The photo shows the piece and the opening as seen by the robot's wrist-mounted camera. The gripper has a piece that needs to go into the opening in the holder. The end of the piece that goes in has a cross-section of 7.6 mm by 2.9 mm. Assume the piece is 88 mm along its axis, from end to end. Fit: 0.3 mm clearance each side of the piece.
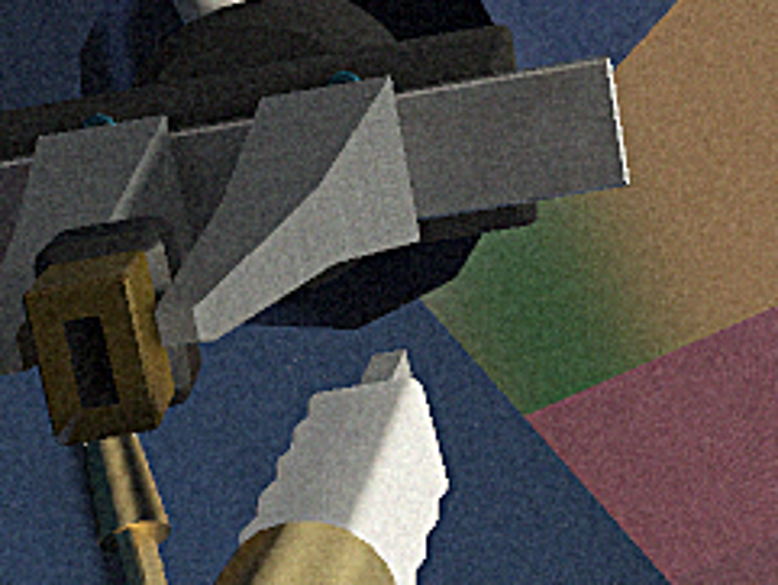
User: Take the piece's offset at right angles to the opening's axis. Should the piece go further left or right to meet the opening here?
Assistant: left

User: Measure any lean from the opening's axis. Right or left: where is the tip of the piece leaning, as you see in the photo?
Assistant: right

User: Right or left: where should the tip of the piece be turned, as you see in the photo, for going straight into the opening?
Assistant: left

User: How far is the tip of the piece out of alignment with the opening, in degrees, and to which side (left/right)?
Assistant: 9 degrees, right

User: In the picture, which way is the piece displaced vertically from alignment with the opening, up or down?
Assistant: Down

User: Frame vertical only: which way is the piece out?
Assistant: Toward the bottom

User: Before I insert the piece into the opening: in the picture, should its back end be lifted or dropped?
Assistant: Lifted

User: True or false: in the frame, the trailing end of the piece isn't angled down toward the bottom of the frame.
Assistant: False
